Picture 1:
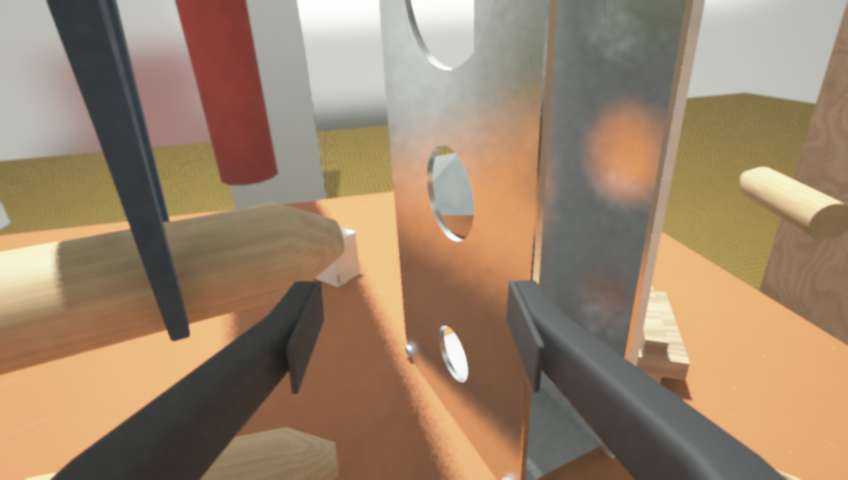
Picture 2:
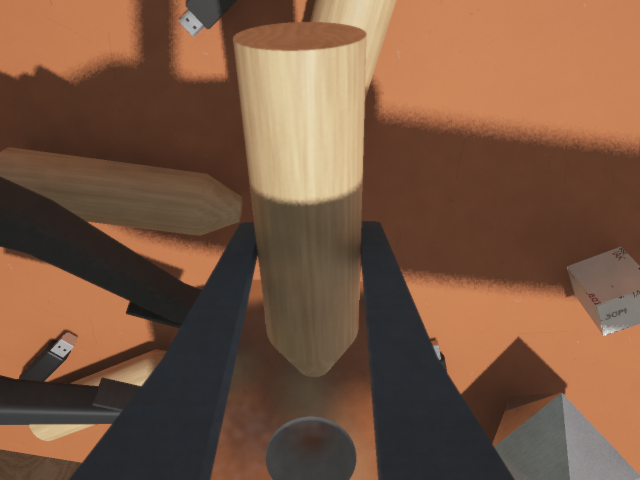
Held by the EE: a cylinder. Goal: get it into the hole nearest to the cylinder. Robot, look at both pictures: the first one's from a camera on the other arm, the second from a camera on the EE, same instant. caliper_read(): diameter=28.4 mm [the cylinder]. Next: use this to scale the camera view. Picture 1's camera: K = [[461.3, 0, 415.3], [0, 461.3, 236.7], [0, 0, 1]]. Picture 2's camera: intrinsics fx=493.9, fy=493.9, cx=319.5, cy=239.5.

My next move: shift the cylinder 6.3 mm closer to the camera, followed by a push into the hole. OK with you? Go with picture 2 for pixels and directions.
Not yet. Swing the cylinder's back end 2.7 deg right, pivoting on its tip. Then make that move, and slide it straight in.

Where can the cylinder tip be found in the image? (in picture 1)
(337, 237)

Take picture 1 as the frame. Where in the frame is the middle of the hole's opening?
(448, 194)

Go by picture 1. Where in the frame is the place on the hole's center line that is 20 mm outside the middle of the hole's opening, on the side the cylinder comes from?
(393, 206)

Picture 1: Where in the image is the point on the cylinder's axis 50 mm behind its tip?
(159, 277)

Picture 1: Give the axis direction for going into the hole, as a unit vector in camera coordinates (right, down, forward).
[0.90, -0.23, 0.36]

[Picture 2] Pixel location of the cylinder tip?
(314, 363)

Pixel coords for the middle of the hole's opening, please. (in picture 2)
(311, 454)

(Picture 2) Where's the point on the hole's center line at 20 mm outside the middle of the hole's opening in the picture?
(311, 418)

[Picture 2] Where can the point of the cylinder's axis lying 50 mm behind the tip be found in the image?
(308, 236)

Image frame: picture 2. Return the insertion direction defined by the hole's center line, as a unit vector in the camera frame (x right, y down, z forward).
[-0.02, 0.85, 0.53]

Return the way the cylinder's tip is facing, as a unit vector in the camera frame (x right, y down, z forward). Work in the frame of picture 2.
[0.02, 0.83, 0.56]

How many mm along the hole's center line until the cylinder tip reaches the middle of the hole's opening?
39.3 mm

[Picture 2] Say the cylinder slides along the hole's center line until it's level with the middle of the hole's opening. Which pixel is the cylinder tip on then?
(312, 439)

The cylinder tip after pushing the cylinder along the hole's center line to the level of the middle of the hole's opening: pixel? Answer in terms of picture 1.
(448, 211)
